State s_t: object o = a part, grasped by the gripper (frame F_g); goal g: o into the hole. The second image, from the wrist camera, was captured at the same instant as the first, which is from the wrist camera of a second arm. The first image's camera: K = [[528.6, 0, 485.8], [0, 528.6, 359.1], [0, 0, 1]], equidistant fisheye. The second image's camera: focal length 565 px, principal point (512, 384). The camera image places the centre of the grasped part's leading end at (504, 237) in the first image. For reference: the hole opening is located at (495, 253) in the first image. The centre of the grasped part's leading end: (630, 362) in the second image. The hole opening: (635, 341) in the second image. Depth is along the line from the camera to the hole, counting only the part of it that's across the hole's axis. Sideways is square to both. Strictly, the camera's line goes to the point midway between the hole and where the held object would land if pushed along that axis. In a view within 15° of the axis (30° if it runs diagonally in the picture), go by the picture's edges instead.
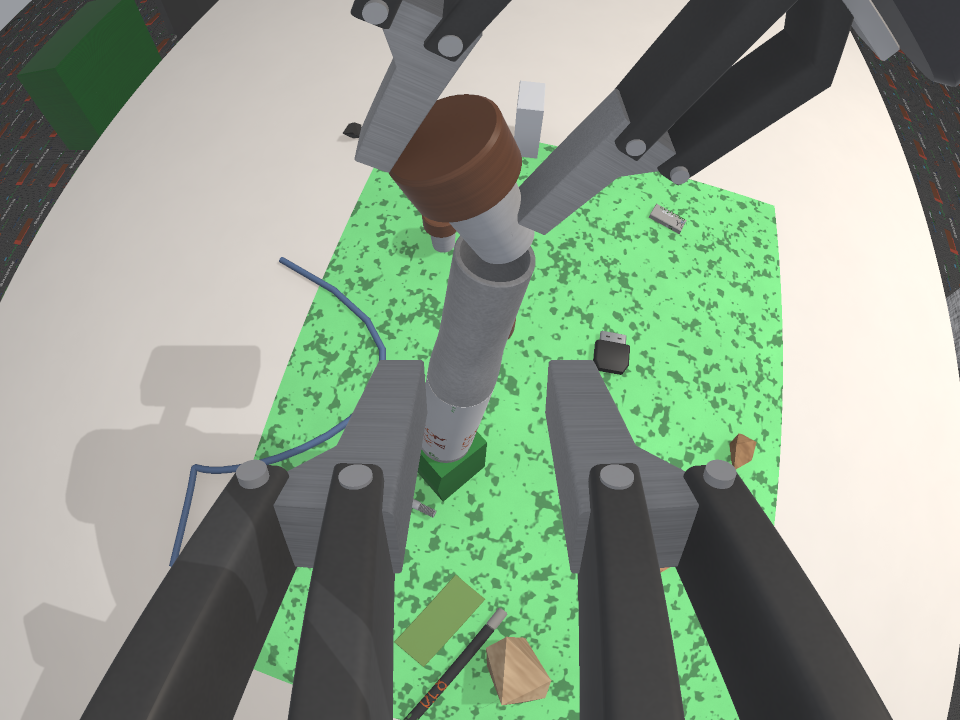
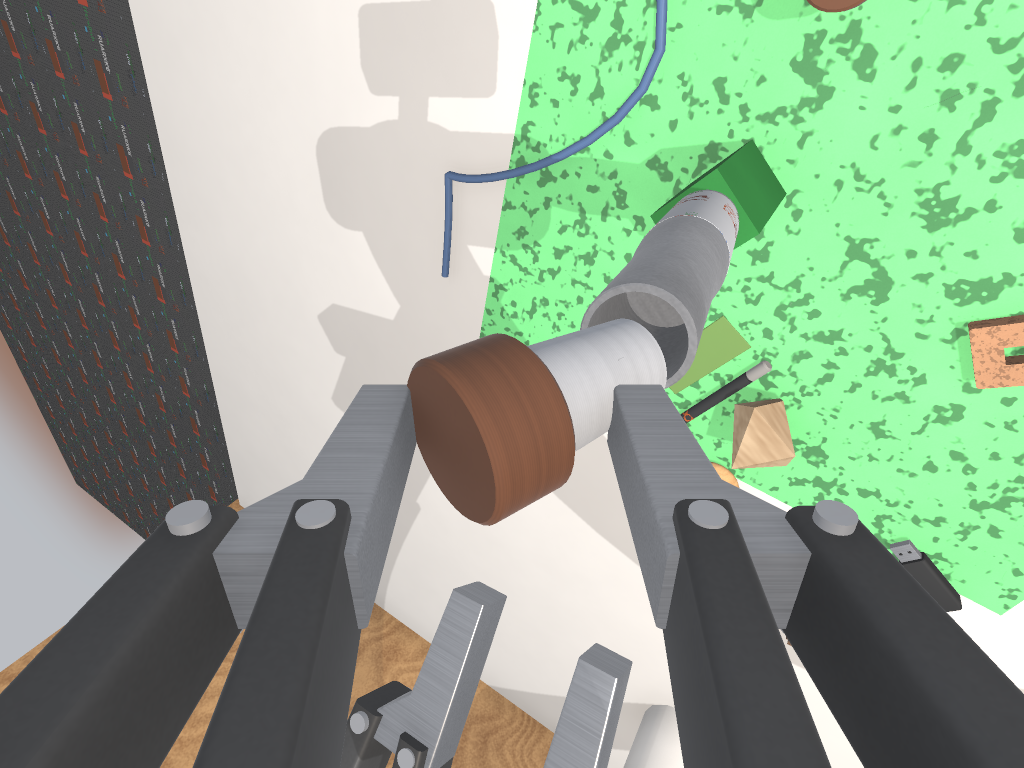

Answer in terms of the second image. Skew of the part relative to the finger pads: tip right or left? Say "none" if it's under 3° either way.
Right
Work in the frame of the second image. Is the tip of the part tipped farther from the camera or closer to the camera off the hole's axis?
Closer
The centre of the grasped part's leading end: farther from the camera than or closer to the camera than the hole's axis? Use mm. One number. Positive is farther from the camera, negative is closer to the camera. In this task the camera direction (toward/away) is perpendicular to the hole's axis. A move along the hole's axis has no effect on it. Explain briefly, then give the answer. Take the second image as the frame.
The second image: tip at (630, 362), hole at (635, 341)
The first image: tip at (504, 237), hole at (495, 253)
Let g be the gap along the axis, d the offset away from the second image's camera, and s the offset to the right in the second image
s ≈ 1.3 mm
In the second image it looks 4.3 mm out along the axis: 0.38 g + 0.92 d - 0.01 s = 4.3
In the first image it looks 5.5 mm out along the axis: 0.68 g - 0.73 d - 0.09 s = 5.5
Solving: g = 9.2 mm, d = 0.9 mm
=> 0.9
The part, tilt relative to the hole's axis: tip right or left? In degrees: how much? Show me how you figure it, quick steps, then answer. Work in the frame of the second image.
Tip at (630, 362)
30 mm back along its center line: (514, 415)
If it were straight, that would be at (592, 431)
The difference has a component of 79.3 px left
At about 5.89 px/mm, that's 79.3 / 5.89 = 13.5 mm
Its back end leans asin(13.5 / 30) = 27° that way, so its tip points right
=> Right, 27°
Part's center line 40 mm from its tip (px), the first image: (446, 145)
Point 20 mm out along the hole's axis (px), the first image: (508, 207)
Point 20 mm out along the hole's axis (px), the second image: (615, 376)
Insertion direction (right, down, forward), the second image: [0.38, -0.40, 0.83]
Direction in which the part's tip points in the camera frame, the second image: [0.80, -0.33, 0.50]
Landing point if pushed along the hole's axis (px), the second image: (639, 347)
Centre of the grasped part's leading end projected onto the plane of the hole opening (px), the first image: (498, 257)
